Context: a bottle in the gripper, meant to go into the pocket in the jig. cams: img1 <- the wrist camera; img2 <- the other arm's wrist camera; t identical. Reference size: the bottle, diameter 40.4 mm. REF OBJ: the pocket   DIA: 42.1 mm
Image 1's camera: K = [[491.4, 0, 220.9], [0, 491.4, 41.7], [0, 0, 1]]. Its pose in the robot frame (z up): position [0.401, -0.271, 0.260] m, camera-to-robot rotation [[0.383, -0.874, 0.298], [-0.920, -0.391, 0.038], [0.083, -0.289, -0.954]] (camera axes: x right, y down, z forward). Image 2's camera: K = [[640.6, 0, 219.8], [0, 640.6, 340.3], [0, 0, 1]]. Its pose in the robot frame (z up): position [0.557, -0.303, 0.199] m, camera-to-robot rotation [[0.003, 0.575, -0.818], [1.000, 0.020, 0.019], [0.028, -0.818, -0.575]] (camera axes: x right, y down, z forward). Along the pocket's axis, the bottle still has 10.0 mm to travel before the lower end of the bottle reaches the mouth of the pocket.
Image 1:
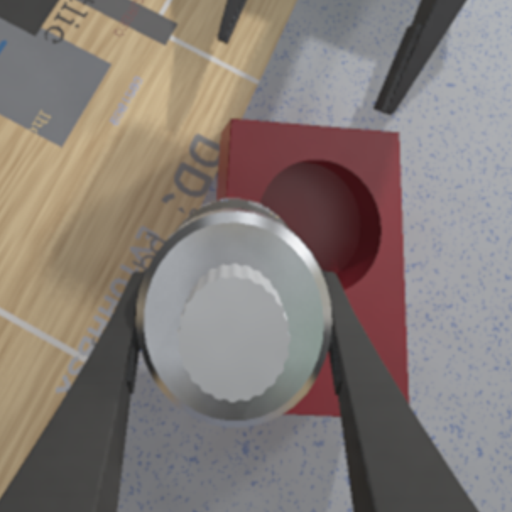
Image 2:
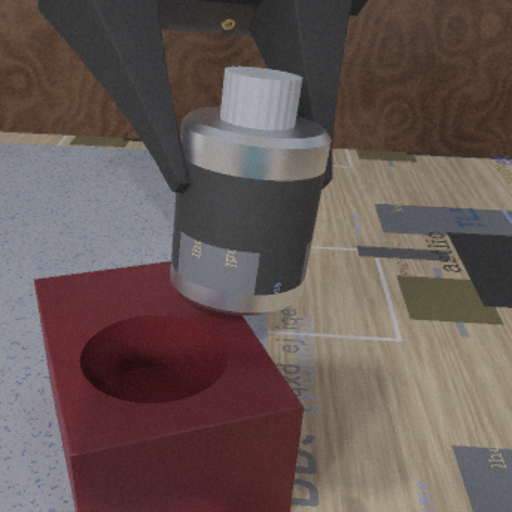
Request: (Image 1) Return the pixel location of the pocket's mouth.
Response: (319, 224)
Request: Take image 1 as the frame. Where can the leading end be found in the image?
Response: (233, 268)
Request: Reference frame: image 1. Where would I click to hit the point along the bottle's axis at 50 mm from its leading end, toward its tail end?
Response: (233, 318)
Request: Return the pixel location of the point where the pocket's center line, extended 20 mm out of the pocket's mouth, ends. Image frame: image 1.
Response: (338, 228)
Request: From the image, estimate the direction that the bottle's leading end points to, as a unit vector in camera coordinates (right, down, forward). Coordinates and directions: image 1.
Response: [0.02, 0.24, 0.97]
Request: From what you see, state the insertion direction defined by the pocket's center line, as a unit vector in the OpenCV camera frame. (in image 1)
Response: [-0.08, 0.29, 0.95]
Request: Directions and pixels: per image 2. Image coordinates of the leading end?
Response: (235, 287)
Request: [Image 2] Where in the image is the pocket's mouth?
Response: (154, 355)
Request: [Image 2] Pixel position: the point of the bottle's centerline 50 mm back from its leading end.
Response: (257, 118)
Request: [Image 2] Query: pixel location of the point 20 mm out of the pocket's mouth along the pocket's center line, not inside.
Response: (152, 294)
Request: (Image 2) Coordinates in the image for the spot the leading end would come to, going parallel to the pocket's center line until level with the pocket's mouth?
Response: (234, 314)
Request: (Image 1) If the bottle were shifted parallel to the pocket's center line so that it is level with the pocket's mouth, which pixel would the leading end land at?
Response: (229, 263)
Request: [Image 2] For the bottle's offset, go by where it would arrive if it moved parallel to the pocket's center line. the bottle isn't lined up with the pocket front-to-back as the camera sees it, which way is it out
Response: back, away from the camera
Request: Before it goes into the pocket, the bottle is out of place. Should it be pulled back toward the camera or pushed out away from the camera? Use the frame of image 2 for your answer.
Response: Pulled back
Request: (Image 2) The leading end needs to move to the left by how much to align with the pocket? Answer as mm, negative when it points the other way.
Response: 23.6
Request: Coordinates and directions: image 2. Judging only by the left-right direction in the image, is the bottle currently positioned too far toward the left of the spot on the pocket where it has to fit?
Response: No
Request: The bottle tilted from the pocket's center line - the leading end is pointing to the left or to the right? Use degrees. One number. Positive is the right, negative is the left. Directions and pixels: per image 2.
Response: -5
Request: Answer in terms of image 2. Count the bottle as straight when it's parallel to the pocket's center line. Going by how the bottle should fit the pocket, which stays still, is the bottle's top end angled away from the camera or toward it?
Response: The top end is angled 5 degrees away from the camera.
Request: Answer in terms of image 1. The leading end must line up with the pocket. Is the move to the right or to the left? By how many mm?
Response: Right, 29.9 mm
